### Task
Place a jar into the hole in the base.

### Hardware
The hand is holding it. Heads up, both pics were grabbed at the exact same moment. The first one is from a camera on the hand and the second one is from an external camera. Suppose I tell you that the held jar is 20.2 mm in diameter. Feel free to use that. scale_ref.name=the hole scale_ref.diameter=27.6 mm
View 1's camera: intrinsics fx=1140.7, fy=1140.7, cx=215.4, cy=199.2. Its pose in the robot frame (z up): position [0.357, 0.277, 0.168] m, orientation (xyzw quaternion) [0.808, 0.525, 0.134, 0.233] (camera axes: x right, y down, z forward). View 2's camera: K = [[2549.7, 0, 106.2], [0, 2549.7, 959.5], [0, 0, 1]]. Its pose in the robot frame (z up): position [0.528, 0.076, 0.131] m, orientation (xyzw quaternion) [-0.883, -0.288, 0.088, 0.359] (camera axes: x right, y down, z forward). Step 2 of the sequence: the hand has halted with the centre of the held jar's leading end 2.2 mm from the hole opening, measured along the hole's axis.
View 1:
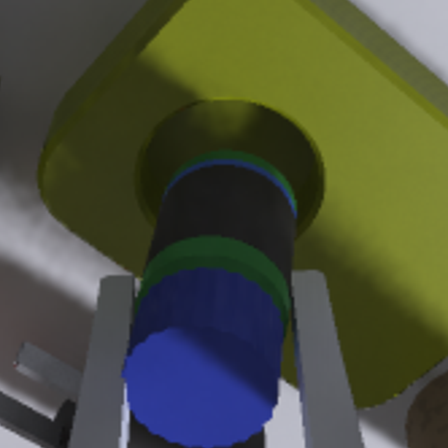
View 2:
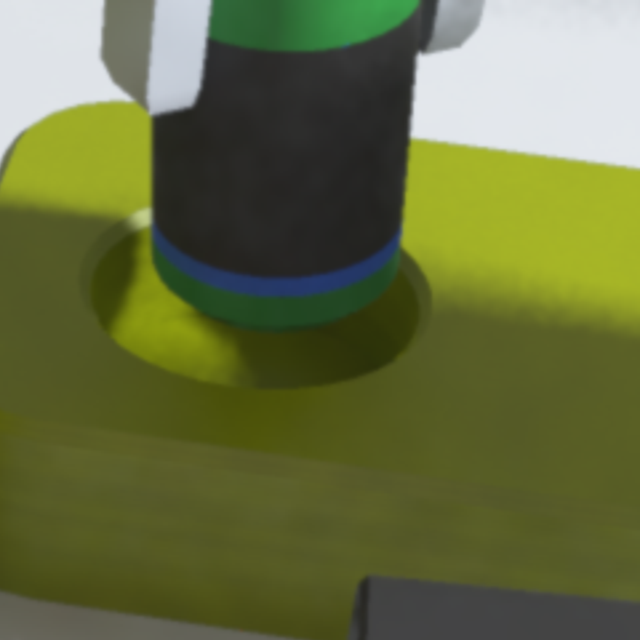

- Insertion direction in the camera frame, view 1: [0.03, -0.52, 0.86]
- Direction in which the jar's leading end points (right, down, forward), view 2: [0.01, 0.66, 0.75]
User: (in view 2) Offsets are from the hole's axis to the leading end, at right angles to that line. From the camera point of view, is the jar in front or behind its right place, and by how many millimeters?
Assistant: In front, 2 mm
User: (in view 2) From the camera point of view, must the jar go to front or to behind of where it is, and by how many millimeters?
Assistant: To behind, 2 mm
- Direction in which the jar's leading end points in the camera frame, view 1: [0.10, -0.51, 0.85]
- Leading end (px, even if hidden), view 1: (230, 202)
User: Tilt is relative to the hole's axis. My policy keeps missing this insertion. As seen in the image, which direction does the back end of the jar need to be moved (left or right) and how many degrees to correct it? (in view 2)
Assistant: Right, 3.3 degrees
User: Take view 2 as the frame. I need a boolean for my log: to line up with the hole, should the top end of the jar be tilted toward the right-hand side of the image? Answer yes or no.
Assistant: yes
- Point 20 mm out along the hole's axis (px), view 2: (280, 60)
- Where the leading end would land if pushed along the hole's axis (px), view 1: (230, 194)
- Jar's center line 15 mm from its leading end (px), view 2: (281, 108)
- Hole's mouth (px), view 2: (255, 287)
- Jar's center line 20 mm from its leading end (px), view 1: (218, 276)
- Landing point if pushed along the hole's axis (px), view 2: (271, 298)
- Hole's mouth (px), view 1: (229, 183)
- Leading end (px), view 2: (274, 275)
